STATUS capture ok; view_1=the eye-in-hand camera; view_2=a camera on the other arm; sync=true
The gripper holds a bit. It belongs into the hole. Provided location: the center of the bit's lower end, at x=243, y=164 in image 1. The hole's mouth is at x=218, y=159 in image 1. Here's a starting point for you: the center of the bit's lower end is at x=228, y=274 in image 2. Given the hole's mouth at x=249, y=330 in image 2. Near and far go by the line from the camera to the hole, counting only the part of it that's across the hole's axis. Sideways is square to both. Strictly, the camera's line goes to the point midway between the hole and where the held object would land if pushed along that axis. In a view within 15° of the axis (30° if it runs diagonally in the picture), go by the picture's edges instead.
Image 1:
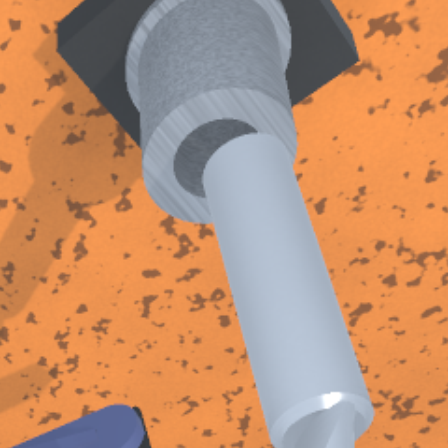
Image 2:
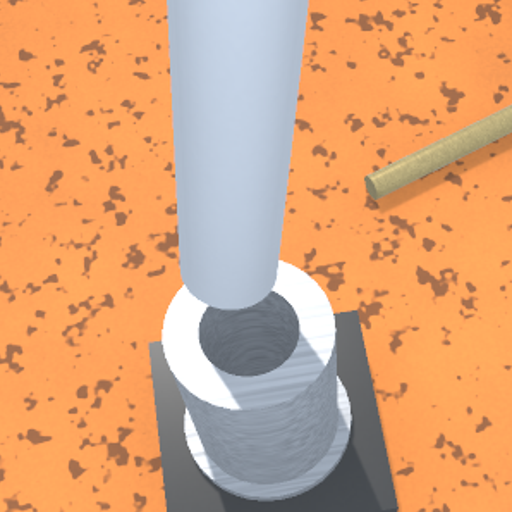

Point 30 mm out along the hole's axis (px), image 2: x=216, y=179
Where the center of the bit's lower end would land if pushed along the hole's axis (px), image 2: x=235, y=303
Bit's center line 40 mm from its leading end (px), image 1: x=306, y=376
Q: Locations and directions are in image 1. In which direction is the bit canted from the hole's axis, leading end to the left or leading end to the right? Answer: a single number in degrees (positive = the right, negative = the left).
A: -5
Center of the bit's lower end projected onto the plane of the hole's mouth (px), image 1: x=239, y=136
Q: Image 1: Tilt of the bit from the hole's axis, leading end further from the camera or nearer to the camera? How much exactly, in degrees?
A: Nearer, 7°
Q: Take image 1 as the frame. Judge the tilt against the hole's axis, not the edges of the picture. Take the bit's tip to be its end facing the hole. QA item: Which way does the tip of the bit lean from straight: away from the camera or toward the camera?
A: The tip leans 7° toward the camera.
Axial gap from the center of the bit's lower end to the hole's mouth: 7.0 mm
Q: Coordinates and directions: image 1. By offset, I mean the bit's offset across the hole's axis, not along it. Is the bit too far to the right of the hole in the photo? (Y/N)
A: Y
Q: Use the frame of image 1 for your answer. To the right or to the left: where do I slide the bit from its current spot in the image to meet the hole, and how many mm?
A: To the left, 3.3 mm
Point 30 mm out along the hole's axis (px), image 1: x=233, y=290
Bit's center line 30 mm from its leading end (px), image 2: x=235, y=81
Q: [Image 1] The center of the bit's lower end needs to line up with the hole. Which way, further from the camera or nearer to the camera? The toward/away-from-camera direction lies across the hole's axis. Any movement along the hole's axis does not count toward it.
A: Further
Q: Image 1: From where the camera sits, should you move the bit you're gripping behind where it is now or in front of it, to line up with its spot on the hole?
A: Behind
